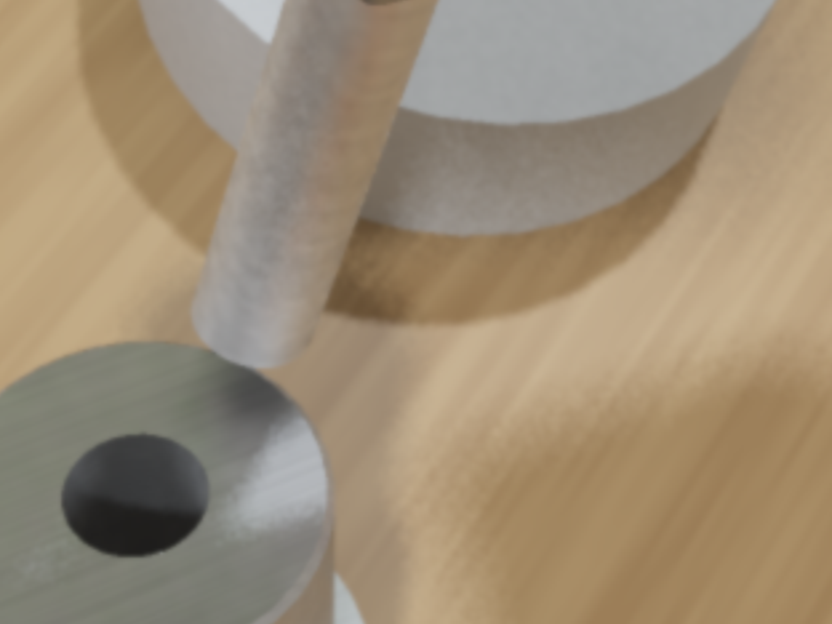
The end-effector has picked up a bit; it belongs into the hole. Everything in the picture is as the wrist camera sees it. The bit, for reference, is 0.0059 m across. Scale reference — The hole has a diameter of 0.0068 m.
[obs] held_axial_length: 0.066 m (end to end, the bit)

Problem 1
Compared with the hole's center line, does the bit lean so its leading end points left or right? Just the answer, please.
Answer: Left
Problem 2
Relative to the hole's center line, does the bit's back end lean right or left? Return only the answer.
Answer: Right
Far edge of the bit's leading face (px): x=246, y=288
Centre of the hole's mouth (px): x=135, y=494
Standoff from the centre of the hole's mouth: 2.3 mm
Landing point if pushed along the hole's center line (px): x=251, y=355
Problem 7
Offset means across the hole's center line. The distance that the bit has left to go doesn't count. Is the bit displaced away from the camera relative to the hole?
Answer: Yes
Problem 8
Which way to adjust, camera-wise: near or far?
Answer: Near.
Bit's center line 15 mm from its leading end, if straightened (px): x=241, y=110
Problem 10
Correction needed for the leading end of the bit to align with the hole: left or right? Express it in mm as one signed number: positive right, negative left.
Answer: -5.9
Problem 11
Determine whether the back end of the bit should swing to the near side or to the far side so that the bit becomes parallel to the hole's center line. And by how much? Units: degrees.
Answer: Near side, 1.6°
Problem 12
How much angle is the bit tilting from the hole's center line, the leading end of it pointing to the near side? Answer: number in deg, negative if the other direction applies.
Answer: 1.6
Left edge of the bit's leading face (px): x=201, y=323
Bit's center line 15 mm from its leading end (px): x=325, y=105
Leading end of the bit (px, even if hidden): x=250, y=326
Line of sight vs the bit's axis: 41.7°
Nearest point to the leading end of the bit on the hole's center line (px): x=132, y=466
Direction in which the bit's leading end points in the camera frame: [-0.29, 0.65, 0.70]
